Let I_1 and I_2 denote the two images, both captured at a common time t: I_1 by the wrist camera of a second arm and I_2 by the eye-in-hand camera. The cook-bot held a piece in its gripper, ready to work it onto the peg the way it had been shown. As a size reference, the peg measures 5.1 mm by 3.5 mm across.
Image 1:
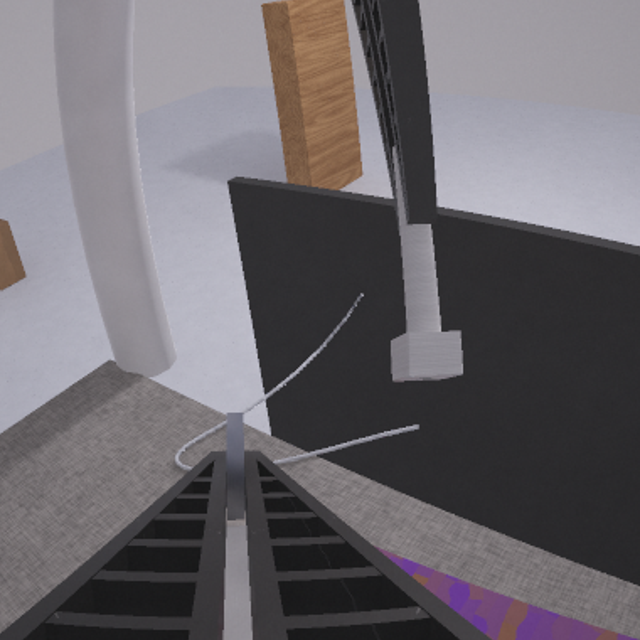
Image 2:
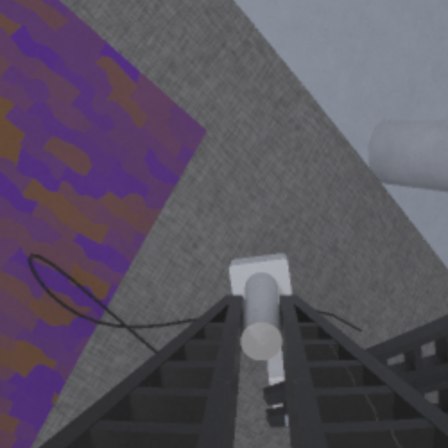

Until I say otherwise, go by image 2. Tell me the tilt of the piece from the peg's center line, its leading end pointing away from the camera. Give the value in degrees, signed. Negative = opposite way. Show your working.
Leading end at (261, 280)
50 mm back along its center line: (261, 334)
If it were straight, that would be at (263, 332)
The difference has a component of 1.5 px away from the camera
At about 5.28 px/mm, that's 1.5 / 5.28 = 0.3 mm
Its rear end leans asin(0.3 / 50) = 0° that way
Answer: 0
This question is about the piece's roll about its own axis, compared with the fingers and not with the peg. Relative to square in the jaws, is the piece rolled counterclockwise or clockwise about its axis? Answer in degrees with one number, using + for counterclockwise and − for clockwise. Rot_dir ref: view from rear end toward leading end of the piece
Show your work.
Across its leading end, its midline runs from (233, 283) to (288, 276)
Square in the fingers, that would run from (233, 280) to (289, 279)
So it's rolled about 7° counterclockwise
Answer: 7
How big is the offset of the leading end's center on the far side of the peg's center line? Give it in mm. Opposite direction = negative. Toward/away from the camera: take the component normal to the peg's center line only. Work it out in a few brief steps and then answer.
Image 2: leading end at (261, 280), peg at (294, 419)
Image 1: leading end at (426, 378), peg at (234, 412)
Let g be the gap along the axis, d the offset away from image 2's camera, and s the offset to the right in image 2
s ≈ -4.5 mm
In image 2 it looks -36.4 mm out along the axis: 0.4 g + 0.92 d + 0.03 s = -36.4
In image 1 it looks 6.2 mm out along the axis: 1.0 g + 0.01 s = 6.2
Solving: g = 6.2 mm, d = -42.1 mm
Answer: -42.1
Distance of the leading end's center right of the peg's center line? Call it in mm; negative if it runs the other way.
-4.5
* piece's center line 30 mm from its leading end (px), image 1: (417, 246)
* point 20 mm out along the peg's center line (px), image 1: (233, 316)
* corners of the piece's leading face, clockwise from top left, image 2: (230, 259), (285, 252), (291, 299), (237, 307)
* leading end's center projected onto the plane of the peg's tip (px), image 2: (261, 275)
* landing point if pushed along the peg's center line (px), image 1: (427, 406)
